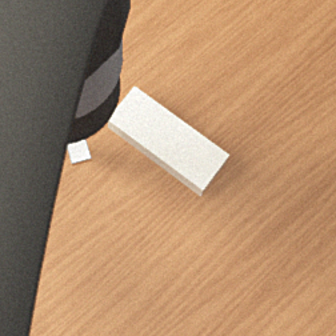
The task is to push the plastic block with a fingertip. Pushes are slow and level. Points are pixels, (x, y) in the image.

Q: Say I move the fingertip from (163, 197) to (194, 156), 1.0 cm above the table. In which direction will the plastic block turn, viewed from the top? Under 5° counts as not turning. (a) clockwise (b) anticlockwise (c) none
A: b
